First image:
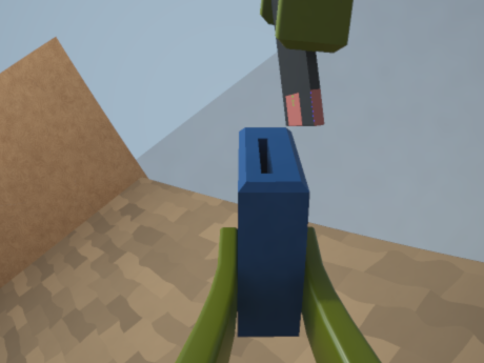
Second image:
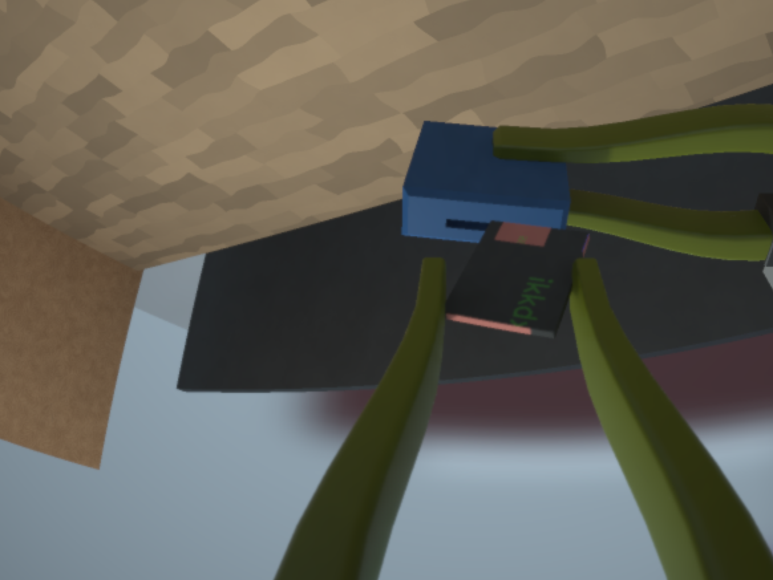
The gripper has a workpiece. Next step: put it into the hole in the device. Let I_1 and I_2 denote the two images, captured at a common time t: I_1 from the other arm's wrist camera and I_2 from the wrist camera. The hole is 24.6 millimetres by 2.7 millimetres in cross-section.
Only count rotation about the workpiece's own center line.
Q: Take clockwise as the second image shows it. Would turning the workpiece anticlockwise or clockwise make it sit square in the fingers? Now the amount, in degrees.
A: 7° clockwise
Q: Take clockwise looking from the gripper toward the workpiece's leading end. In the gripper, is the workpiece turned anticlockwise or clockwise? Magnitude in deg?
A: 7° anticlockwise
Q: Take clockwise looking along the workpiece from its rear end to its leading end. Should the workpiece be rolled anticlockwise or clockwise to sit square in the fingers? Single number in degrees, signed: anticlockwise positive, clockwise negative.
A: -7
